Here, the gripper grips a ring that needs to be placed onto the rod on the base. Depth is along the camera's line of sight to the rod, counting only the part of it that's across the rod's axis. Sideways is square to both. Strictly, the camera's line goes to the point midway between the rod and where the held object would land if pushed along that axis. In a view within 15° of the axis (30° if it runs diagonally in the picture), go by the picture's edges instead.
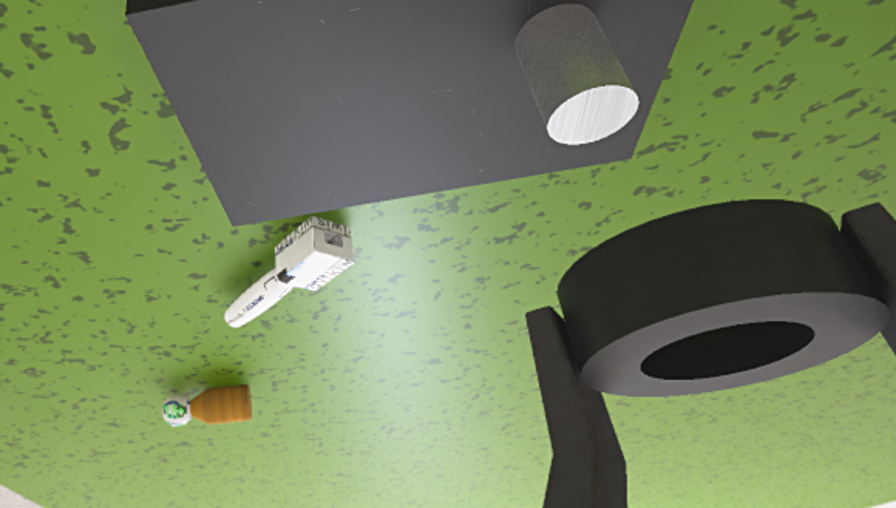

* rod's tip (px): [592, 116]
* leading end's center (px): [686, 268]
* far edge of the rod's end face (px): [602, 137]
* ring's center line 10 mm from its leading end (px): [714, 333]
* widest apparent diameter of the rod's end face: 96 px
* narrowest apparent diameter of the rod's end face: 50 px
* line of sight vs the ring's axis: 67 degrees
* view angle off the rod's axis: 55 degrees
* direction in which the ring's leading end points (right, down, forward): [-0.04, -0.81, 0.58]
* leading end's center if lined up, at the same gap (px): [660, 263]
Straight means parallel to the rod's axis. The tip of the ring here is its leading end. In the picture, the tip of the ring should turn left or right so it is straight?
left
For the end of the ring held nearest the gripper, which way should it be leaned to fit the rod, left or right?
right
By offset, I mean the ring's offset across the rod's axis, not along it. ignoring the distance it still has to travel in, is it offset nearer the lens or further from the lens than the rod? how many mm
further from the lens, 5 mm
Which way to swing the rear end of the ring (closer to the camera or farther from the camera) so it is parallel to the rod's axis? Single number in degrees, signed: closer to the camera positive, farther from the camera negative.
-1
